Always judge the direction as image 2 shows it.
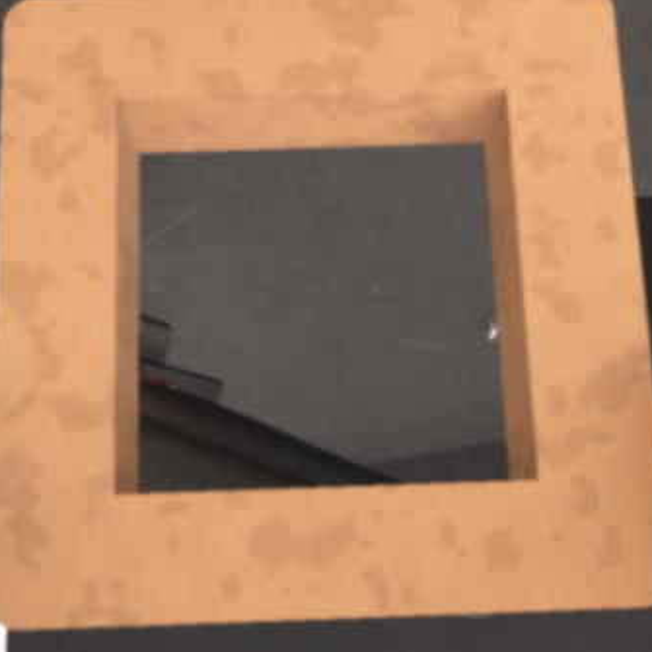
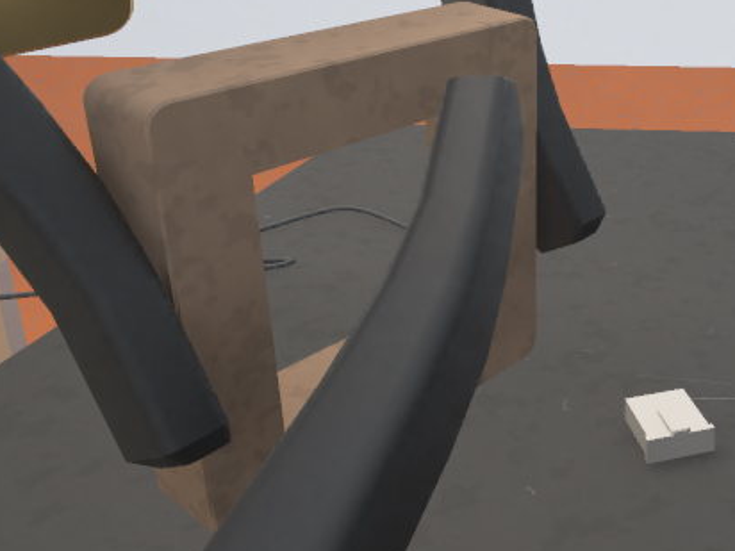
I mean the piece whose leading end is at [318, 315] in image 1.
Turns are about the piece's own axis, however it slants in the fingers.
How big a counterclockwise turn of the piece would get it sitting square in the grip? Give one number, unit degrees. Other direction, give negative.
2
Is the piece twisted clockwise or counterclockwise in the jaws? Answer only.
clockwise
